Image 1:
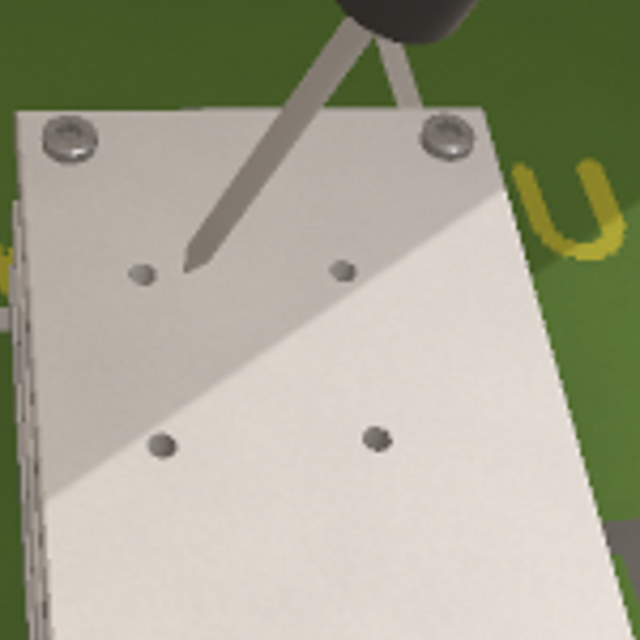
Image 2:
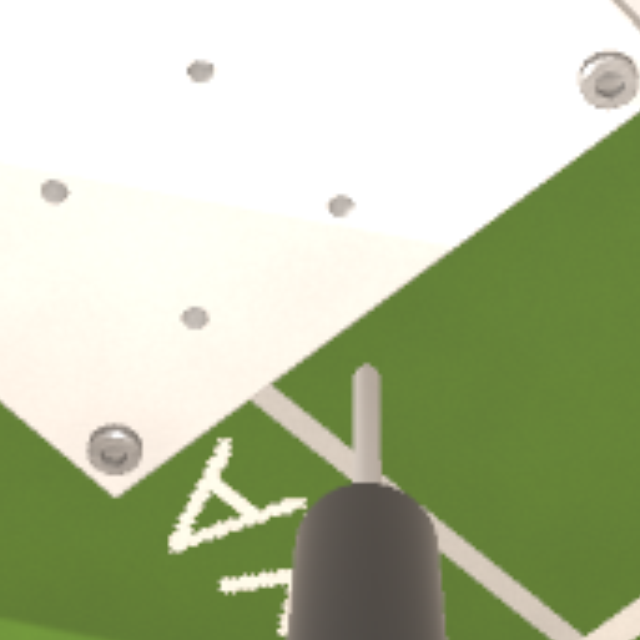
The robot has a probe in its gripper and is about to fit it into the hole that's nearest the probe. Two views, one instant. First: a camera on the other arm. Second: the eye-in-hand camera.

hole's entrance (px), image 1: [162, 446]
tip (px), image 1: [185, 271]
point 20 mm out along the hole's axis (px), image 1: [182, 317]
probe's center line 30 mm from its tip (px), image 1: [328, 70]
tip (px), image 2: [366, 365]
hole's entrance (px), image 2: [341, 206]
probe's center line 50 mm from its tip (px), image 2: [366, 608]
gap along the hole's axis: 29.5 mm
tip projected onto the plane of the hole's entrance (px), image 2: [366, 198]
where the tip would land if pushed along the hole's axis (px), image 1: [154, 469]
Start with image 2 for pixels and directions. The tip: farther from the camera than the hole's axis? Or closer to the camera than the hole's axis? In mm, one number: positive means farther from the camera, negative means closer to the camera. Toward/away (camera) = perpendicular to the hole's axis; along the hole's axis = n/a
-1.0
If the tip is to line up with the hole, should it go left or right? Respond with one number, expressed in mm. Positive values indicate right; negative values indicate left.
-2.6
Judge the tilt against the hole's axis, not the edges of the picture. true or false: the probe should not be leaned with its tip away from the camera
true
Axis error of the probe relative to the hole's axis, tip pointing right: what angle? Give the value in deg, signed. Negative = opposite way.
0
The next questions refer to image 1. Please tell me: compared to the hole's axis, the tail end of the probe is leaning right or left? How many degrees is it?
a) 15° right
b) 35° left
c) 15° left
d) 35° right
a
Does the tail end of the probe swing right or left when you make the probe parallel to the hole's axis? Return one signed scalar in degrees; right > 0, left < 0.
-15
